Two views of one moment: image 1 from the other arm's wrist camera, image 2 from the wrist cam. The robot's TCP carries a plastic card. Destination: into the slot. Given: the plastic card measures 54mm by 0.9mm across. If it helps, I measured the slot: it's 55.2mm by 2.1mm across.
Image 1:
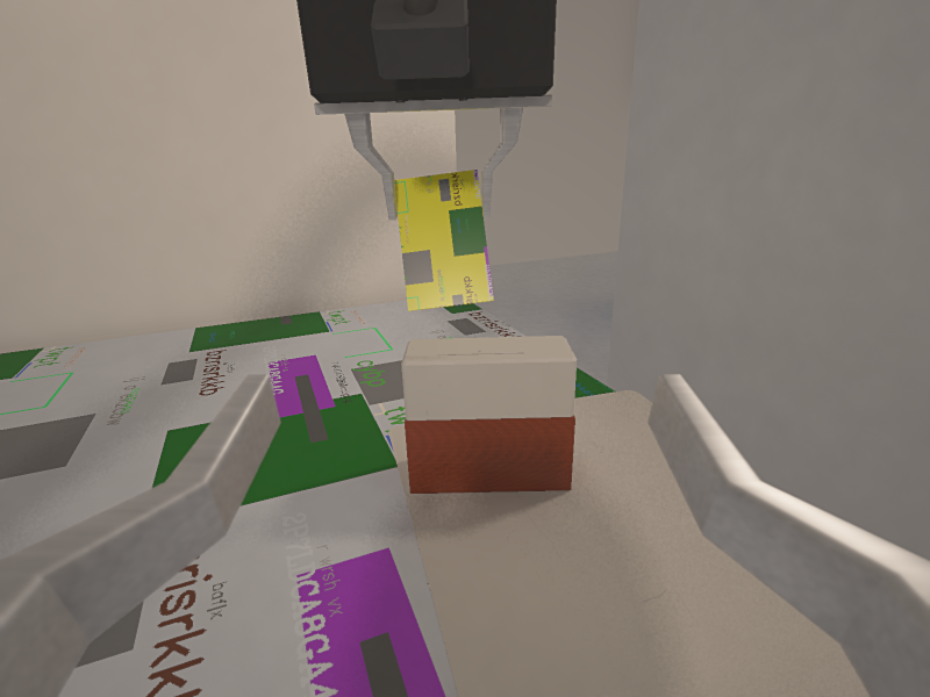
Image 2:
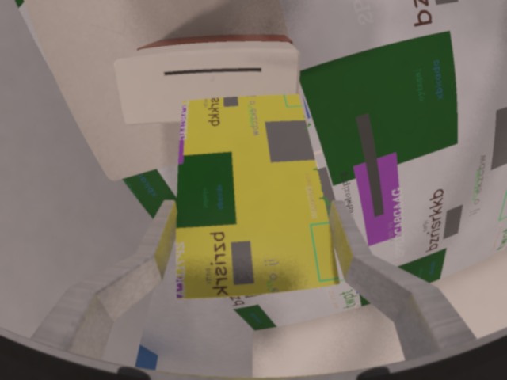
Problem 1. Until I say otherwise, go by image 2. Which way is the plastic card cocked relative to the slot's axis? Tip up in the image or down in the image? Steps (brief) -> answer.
Tip at [240, 96]
50 mm back along its center line: [250, 194]
If it were straight, that would be at [233, 146]
The difference has a component of 57.0 px down in the image
At about 2.53 px/mm, that's 57.0 / 2.53 = 22.5 mm
Its tail end leans asin(22.5 / 50) = 27° that way, so its tip points up in the image
Answer: Up
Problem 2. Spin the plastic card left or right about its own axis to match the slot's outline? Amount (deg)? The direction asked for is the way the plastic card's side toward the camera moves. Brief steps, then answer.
Across its tip, its midline runs from [185, 101] to [295, 94]
Matched to the slot, that would run from [185, 101] to [295, 94]
So it's rolled about 0°
Answer: 0°
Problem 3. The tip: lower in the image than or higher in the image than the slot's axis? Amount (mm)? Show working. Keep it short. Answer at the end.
Tip at [240, 96], slot at [211, 71]
Gap along the axis ≈ 30.2 mm
Pushed straight in, it lands at [243, 80]
Its miss has a component of 10.7 px down in the image
Scale that way ≈ 1.7 px/mm
Offset = 10.7 / 1.7 = 6.3 mm
Answer: 6.3 mm lower
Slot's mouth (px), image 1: [480, 353]
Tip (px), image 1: [450, 305]
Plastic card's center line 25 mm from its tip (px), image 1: [446, 267]
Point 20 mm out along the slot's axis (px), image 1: [479, 323]
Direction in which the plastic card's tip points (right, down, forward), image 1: [0.12, 0.99, -0.09]
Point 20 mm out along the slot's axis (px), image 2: [205, 79]
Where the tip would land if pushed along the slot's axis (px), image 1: [452, 350]
